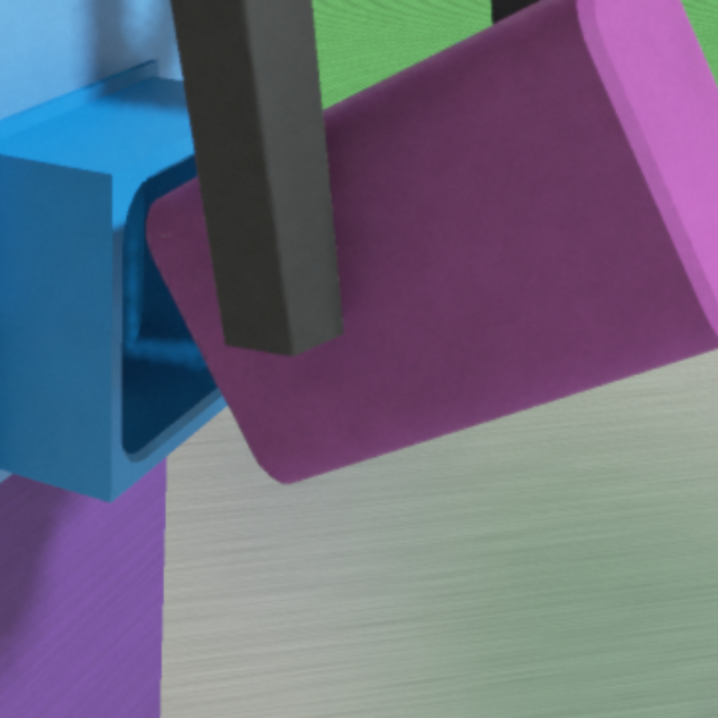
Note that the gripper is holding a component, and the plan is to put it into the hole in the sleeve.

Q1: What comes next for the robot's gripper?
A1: Tilt the component's rear end 30° down in the image and 13° farther from the camera, pivoting on its leading end. Shift the component 1.01 cm farther from the camera. Then slide it straight in.
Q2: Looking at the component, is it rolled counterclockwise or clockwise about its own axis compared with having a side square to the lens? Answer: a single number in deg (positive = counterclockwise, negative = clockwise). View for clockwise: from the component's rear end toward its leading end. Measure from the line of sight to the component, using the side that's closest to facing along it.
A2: +8
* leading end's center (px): (264, 309)
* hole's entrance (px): (195, 291)
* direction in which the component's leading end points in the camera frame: [-0.74, 0.28, 0.61]
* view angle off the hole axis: 65°
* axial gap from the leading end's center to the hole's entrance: 1.51 cm
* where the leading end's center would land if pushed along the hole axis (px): (164, 287)
